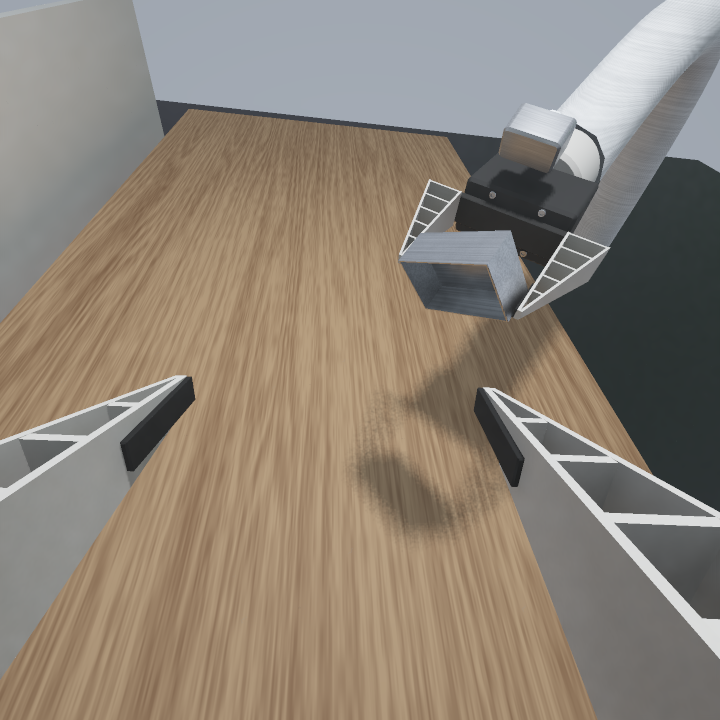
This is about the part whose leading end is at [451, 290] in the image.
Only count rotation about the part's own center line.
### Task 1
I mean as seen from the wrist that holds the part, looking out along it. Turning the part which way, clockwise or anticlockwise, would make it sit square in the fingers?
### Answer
anticlockwise
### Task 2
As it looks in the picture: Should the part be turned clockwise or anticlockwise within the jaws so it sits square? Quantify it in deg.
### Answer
clockwise, 29°
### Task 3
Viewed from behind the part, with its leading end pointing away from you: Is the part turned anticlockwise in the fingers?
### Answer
no
